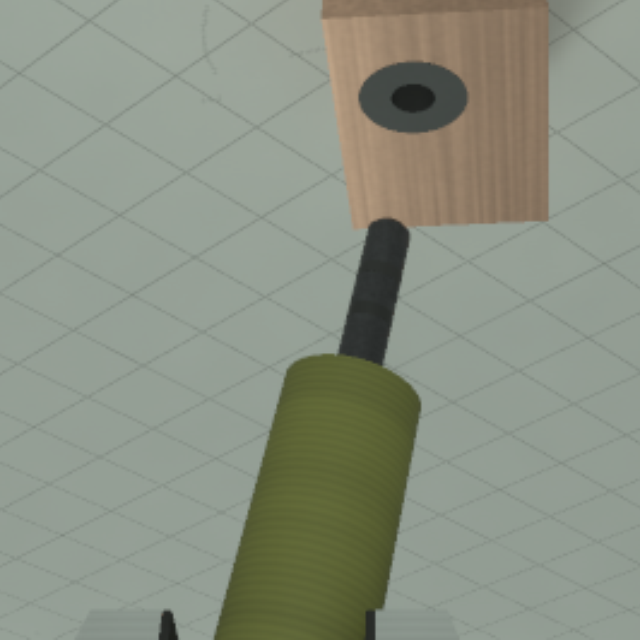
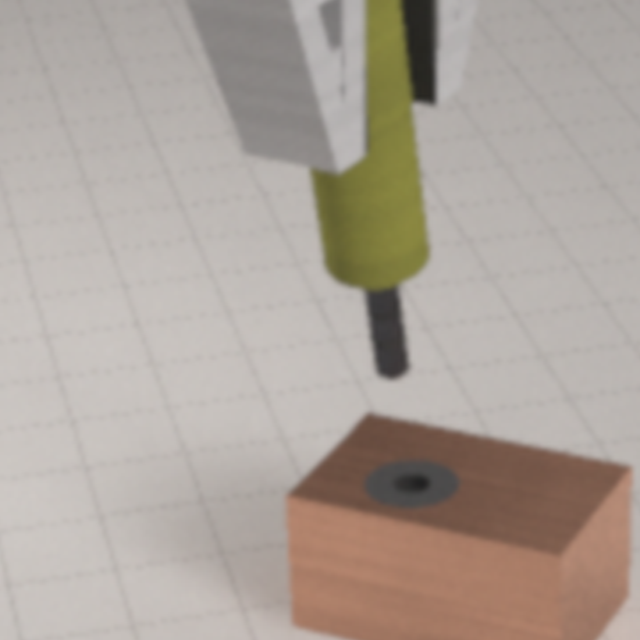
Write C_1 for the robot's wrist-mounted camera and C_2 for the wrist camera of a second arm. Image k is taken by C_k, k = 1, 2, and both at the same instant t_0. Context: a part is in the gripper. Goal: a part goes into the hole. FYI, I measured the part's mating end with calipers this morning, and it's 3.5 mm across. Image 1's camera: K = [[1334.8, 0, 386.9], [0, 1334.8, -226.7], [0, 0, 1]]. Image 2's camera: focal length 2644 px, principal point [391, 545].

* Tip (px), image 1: [390, 226]
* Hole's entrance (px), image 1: [413, 98]
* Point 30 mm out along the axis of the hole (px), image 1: [419, 431]
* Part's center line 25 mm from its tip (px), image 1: [316, 551]
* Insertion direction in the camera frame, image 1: [0.00, -0.60, 0.80]
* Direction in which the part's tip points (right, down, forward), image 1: [0.20, -0.61, 0.77]
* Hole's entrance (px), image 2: [411, 483]
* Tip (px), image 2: [393, 372]
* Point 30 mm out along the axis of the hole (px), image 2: [404, 213]
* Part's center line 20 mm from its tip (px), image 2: [369, 205]
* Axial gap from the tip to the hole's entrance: 13.6 mm
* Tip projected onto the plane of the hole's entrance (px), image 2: [396, 491]
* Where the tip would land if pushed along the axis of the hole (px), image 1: [390, 93]
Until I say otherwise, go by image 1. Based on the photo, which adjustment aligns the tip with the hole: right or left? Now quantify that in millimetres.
Right, 2.0 mm
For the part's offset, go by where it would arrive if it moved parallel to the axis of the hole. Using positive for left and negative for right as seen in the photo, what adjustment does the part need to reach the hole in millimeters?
-2.0 mm
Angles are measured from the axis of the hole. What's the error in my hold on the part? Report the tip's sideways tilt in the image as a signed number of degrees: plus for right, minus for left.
11.6°
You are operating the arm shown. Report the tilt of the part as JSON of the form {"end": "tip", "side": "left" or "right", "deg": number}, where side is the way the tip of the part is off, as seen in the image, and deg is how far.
{"end": "tip", "side": "right", "deg": 11.6}
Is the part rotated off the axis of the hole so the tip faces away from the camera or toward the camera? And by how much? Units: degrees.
Toward, 1.0°
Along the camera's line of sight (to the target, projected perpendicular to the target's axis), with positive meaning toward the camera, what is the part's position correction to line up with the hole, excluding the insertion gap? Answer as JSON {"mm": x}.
{"mm": -0.6}
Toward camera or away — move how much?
0.6 mm away from the camera.
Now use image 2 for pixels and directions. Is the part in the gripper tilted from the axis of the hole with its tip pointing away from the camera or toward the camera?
Away
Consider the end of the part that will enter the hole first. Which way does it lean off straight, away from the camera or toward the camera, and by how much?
Away from the camera, 10.6°
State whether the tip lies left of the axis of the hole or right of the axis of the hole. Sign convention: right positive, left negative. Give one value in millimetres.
-1.5
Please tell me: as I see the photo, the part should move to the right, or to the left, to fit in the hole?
To the right
